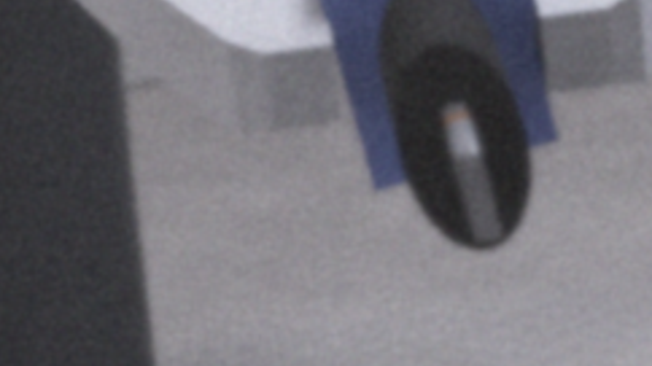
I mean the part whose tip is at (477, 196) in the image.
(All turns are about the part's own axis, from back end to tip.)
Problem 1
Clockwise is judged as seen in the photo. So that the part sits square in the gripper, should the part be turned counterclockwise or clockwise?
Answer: Clockwise
